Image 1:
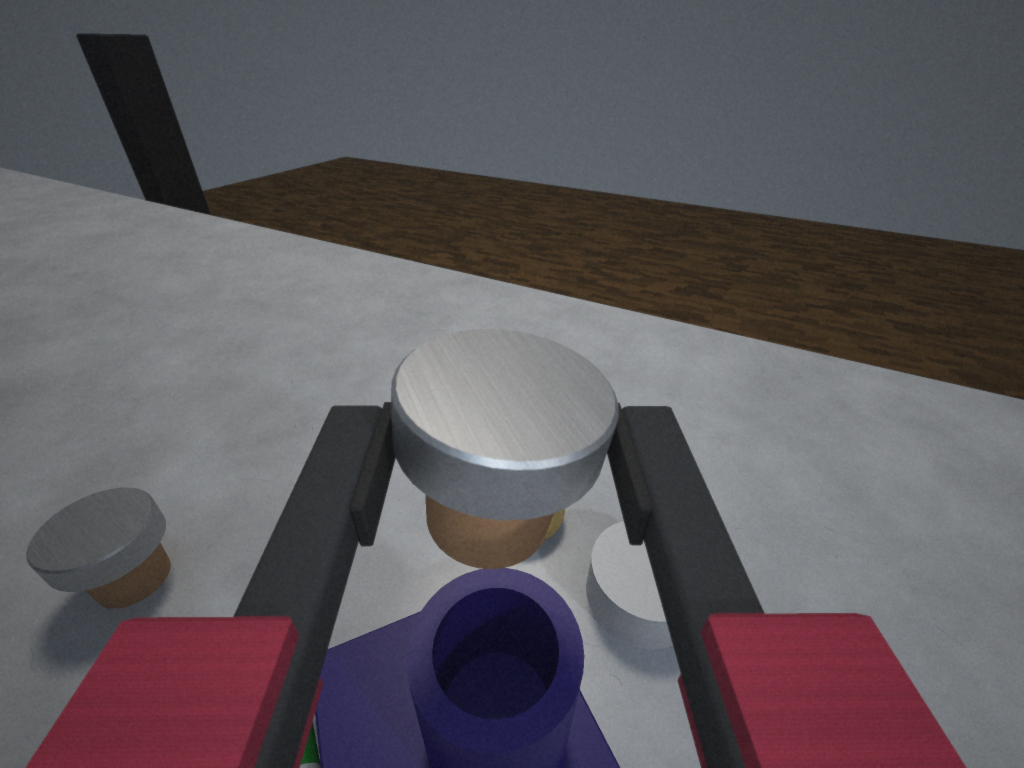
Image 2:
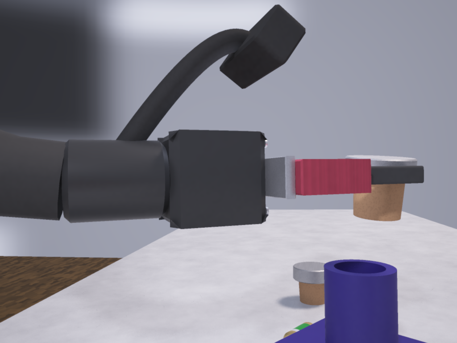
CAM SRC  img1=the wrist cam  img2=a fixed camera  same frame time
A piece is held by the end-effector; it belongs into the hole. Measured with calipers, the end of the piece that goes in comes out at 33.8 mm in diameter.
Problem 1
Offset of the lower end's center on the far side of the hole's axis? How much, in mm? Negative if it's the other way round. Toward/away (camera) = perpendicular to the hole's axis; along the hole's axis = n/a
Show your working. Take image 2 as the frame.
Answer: Image 2: lower end at [376, 216], hole at [359, 267]
Image 1: lower end at [488, 514], hole at [495, 646]
Let g be the gap along the axis, d the offset away from image 2's camera, and s the offset to the right in image 2
s ≈ 12.0 mm
In image 2 it looks 36.1 mm out along the axis: 0.97 g + 0.23 d = 36.1
In image 1 it looks -1.6 mm across the axis (right is positive): -0.76 d + 0.65 s = -1.6
Solving: g = 34.3 mm, d = 12.4 mm
=> +12.4
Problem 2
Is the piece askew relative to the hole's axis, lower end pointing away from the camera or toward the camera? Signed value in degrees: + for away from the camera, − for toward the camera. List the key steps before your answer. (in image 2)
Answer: If it were straight, the piece would be seen about 84° from end-on
It's seen about 79° from end-on
Its back end leans 84 - 79 = 5° toward the camera, so its lower end points away from the camera
=> +5
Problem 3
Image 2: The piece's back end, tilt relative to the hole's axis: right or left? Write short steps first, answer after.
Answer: Lower end at [376, 216]
30 mm back along its center line: [379, 174]
If it were straight, that would be at [375, 174]
The difference has a component of 3.3 px right
At about 1.5 px/mm, that's 3.3 / 1.5 = 2.2 mm
Its back end leans asin(2.2 / 30) = 4° that way, so its lower end points left
=> Right
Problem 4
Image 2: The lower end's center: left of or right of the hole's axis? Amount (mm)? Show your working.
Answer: Lower end at [376, 216], hole at [359, 267]
Gap along the axis ≈ 34.2 mm
Pushed straight in, it lands at [377, 264]
Its miss has a component of 18.1 px right
Scale that way ≈ 1.51 px/mm
Offset = 18.1 / 1.51 = 12.0 mm
=> Right, 12.0 mm
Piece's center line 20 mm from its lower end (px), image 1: [496, 459]
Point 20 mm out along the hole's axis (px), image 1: [495, 607]
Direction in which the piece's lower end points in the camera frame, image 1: [-0.13, 0.81, 0.58]
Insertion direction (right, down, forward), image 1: [-0.01, 0.81, 0.59]
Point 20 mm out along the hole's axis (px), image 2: [358, 238]
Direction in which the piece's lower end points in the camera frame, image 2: [-0.02, 0.99, 0.10]
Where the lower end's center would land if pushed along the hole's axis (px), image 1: [489, 587]
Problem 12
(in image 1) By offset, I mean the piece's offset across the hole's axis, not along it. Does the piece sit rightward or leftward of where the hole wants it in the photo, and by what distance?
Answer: Leftward, 1.4 mm
